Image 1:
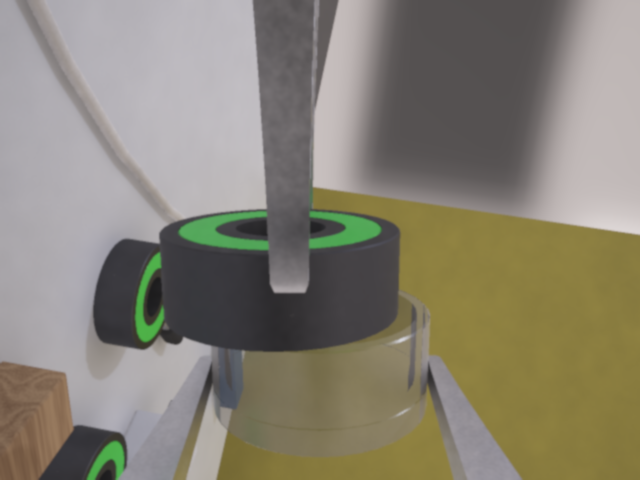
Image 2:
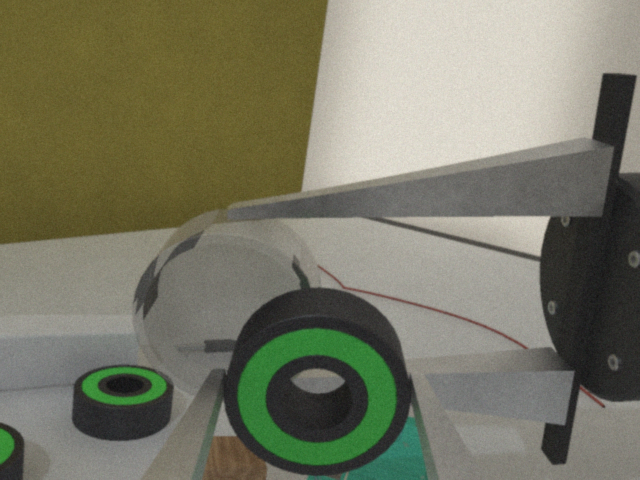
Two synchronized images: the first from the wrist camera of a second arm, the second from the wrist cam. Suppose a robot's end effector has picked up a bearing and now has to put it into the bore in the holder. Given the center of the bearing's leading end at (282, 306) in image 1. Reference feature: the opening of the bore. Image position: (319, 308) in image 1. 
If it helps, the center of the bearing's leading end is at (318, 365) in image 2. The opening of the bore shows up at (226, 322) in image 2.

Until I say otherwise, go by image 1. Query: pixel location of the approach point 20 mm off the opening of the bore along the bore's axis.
(319, 228)

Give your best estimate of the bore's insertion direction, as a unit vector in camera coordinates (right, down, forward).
[0.00, 0.98, 0.22]

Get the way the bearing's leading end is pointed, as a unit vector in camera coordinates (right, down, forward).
[0.00, 0.98, 0.21]

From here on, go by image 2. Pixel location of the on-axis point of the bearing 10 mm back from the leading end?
(317, 386)

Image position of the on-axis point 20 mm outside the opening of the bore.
(214, 359)

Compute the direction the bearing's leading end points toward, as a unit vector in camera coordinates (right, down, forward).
[0.02, -0.33, 0.94]

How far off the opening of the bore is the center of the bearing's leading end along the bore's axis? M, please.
0.009 m

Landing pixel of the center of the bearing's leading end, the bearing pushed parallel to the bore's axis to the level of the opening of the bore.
(318, 348)

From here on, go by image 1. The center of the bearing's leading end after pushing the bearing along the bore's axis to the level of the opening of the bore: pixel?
(282, 350)

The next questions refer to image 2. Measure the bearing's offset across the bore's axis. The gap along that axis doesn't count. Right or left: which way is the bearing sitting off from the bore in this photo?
right

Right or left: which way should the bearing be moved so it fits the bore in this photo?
left

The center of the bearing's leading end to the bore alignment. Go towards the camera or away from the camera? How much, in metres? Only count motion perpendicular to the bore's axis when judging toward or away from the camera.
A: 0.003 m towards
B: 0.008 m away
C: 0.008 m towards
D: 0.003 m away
A
